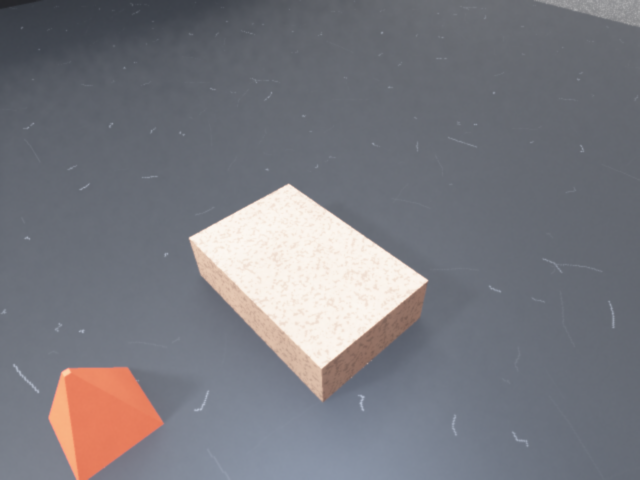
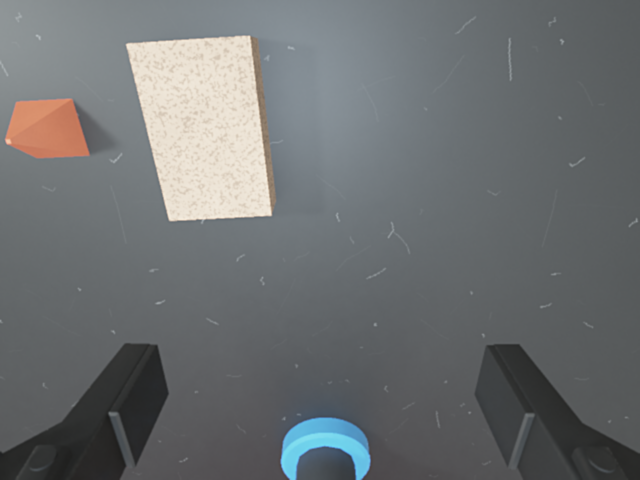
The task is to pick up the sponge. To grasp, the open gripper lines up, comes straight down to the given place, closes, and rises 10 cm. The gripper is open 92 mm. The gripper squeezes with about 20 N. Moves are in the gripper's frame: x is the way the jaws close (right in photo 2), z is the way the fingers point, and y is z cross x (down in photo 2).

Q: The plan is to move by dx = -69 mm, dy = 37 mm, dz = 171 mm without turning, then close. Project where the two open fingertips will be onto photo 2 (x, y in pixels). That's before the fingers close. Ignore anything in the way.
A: [165, 236] and [289, 236]

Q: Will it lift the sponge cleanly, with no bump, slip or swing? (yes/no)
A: no

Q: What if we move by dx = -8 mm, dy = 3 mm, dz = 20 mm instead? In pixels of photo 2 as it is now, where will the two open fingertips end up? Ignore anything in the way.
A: [164, 332] and [434, 332]

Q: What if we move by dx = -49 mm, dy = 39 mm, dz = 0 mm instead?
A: [39, 457] and [312, 457]

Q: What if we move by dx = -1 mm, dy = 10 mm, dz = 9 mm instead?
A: [177, 370] and [460, 370]

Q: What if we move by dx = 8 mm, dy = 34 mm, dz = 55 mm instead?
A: [239, 337] and [438, 337]

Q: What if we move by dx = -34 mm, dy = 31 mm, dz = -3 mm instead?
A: [72, 450] and [359, 451]

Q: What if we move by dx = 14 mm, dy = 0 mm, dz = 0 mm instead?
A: [212, 369] and [528, 369]

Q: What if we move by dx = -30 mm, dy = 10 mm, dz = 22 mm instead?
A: [109, 343] and [367, 344]

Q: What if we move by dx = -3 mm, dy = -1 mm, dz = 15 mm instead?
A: [171, 334] and [453, 334]
